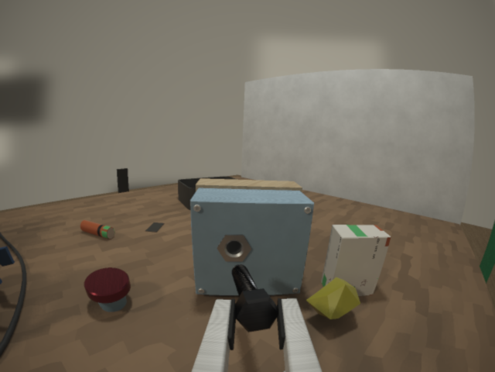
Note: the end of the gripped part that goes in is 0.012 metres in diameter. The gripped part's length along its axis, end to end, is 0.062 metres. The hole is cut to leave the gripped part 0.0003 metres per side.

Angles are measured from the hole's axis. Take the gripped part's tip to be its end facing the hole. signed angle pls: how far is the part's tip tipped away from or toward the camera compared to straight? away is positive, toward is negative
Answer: +13°

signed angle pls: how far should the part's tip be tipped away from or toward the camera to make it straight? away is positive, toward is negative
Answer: -13°

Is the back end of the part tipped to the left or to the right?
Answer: right

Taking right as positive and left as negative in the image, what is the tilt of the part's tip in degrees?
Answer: -7°

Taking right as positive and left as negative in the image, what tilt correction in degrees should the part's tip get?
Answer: 7°

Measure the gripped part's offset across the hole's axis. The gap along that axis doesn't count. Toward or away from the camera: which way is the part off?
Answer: Away from the camera

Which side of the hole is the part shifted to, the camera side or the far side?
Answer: The far side, 7 mm.

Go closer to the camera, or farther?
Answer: Closer.

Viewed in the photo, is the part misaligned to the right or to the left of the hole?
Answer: Right

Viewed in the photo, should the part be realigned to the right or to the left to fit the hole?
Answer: Left

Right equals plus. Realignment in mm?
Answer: -3 mm
